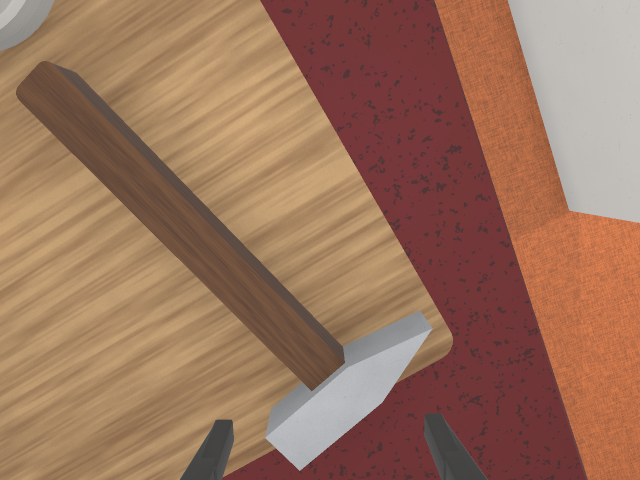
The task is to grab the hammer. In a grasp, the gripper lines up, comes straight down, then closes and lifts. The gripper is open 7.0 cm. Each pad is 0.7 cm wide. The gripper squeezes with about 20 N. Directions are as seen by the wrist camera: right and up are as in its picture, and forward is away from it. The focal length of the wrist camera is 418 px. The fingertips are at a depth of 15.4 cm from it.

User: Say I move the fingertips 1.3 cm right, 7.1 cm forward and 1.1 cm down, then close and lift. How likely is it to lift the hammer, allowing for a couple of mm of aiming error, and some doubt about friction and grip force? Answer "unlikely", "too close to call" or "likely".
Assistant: too close to call

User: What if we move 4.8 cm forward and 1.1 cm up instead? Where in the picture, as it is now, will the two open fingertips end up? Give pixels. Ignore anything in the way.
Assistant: (254, 362) and (399, 358)

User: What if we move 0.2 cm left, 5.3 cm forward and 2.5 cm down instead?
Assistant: (252, 433) and (394, 429)

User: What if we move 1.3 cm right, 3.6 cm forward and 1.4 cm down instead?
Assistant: (279, 426) and (433, 421)

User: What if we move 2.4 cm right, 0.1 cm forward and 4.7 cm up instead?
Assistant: (297, 302) and (486, 296)

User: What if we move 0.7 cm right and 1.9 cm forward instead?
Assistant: (260, 409) and (429, 404)

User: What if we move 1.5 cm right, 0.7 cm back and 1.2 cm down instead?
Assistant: (272, 474) and (472, 469)
